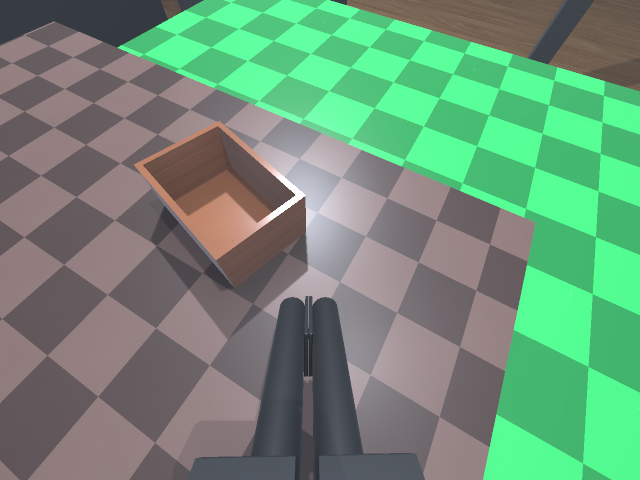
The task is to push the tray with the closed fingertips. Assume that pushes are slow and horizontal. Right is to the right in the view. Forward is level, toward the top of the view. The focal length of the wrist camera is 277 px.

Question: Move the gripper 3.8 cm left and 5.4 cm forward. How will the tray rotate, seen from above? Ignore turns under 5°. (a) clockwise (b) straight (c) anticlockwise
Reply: b
